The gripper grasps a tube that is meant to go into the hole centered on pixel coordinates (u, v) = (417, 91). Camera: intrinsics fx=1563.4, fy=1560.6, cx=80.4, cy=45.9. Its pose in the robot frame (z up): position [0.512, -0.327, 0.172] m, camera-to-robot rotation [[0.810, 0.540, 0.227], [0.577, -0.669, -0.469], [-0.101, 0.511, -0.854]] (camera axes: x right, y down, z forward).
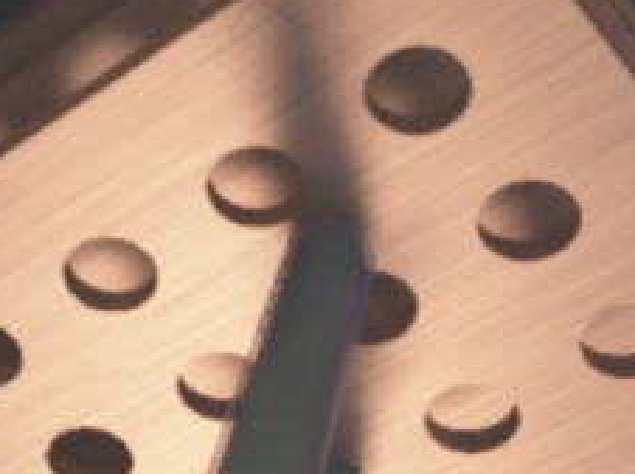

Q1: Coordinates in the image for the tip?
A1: [331, 253]
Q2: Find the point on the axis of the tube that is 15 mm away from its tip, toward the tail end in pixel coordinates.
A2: [303, 346]
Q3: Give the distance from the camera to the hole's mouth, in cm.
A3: 14.8 cm
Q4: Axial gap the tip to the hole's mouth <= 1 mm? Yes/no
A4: Yes
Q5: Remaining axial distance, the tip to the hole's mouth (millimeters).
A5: 1.0 mm
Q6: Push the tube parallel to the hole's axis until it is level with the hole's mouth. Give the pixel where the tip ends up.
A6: [331, 247]
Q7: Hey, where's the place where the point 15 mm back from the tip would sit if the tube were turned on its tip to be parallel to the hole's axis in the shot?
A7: [337, 357]
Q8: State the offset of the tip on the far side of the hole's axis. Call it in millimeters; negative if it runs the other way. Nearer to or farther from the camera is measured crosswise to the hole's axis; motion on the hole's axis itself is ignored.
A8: 17.4
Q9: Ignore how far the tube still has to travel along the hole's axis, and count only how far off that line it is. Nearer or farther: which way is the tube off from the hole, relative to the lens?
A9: Farther
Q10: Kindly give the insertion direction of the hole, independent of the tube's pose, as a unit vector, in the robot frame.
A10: [0.00, 0.00, -1.00]
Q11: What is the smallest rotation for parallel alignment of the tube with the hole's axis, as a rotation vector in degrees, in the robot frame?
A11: [-5, 11, 0]
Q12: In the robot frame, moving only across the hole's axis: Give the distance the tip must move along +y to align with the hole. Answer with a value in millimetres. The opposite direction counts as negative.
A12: 19.0
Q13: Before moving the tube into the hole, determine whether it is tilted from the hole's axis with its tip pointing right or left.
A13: Right
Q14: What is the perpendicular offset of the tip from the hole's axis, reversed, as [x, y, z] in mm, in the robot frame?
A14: [-5.7, 19.0, 0.0]
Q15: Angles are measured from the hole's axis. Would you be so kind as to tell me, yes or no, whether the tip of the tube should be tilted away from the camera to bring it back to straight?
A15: No
